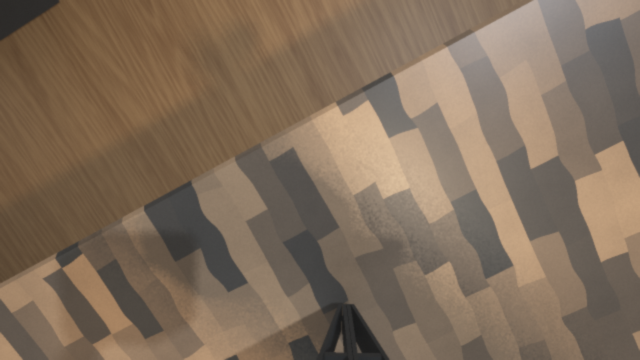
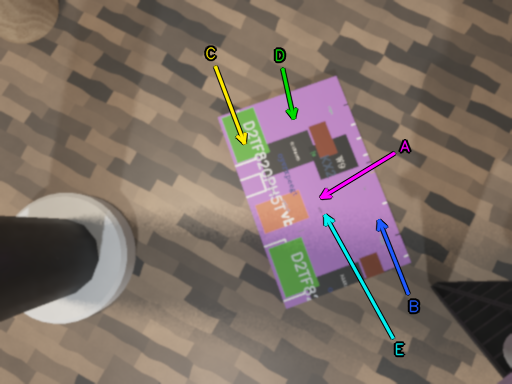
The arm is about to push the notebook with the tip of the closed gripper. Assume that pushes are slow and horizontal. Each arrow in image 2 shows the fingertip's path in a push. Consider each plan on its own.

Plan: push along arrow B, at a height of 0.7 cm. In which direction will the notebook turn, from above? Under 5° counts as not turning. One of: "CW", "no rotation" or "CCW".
CCW

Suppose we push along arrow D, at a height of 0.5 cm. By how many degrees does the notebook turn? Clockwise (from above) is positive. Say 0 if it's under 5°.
0

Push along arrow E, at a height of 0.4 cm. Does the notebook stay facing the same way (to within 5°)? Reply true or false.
true
